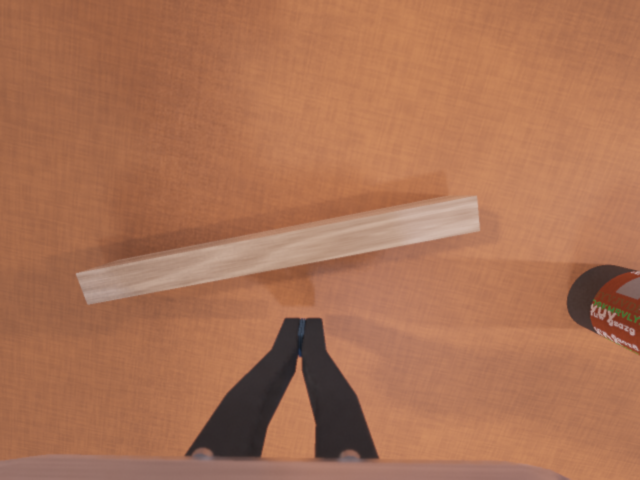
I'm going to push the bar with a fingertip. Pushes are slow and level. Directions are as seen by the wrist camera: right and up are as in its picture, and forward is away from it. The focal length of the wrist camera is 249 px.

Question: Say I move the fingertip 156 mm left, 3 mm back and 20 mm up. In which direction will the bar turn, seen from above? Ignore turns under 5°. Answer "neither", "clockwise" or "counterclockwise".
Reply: neither

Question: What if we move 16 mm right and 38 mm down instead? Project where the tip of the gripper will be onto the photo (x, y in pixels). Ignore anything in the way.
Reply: [330, 393]
